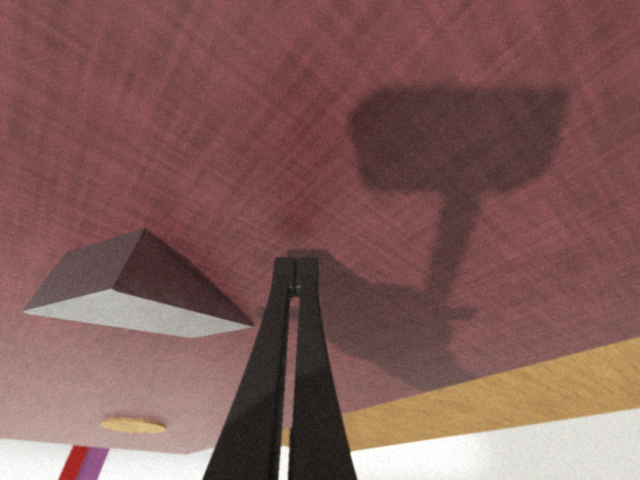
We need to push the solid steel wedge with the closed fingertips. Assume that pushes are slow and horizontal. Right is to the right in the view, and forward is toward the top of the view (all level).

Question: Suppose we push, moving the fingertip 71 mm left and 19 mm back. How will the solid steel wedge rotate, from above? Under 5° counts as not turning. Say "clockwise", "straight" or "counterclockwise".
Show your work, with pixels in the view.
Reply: The push goes from (297, 262) to (155, 286).
In the view, it goes mostly left.
The center of mass is at (150, 298).
The push's line passes above the center of mass.
Pushing left, above the center of mass, turns it counterclockwise.
Answer: counterclockwise
